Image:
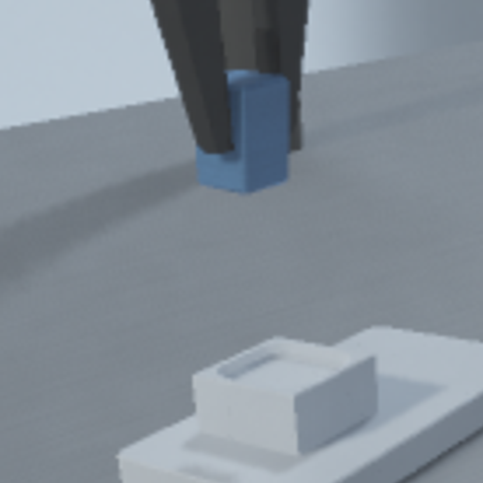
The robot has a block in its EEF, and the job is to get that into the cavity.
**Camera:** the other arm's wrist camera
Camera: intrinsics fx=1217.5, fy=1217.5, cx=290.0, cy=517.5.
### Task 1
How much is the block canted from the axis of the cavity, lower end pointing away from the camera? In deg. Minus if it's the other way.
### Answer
3.6
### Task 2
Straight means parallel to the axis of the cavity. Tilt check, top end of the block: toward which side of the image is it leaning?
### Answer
Right
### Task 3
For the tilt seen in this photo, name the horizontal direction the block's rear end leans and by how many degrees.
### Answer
Right, 4.1°
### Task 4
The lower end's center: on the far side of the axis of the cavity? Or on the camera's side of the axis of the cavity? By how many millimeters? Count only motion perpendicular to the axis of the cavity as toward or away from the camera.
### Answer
Hard to tell from this view: somewhere between 4.0 mm to the camera's side and 7.0 mm to the far side. I'd look again from closer, or from another side.
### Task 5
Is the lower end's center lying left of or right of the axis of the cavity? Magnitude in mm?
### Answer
Left, 4.9 mm
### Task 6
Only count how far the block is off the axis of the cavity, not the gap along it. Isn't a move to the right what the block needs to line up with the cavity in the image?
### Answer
Yes
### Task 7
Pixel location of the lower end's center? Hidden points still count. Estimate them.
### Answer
(243,183)
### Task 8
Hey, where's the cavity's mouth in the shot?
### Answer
(283,364)
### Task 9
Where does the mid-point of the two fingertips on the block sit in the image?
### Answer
(248,143)
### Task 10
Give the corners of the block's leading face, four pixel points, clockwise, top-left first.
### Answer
(200,185), (241,173), (286,182), (245,195)
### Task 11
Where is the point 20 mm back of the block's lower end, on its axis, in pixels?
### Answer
(240,84)
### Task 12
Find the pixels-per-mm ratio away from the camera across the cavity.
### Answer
1.5
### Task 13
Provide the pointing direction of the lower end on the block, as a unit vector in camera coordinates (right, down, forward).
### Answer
[0.01, 0.87, 0.50]
